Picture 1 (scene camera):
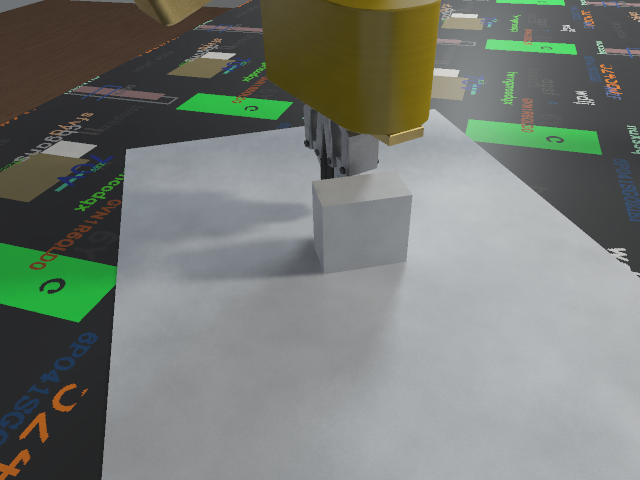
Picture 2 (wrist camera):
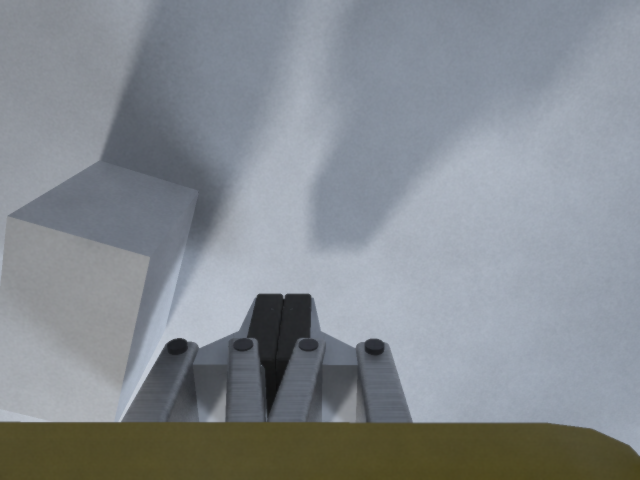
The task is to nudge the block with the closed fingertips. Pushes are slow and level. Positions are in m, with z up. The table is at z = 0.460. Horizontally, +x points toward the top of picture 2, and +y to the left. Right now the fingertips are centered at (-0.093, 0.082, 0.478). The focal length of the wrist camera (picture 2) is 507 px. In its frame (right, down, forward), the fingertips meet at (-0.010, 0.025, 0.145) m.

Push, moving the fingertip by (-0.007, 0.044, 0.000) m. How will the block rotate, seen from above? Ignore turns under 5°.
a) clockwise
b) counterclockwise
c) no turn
a

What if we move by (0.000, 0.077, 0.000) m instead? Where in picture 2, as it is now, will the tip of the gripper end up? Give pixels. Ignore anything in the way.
(16, 325)
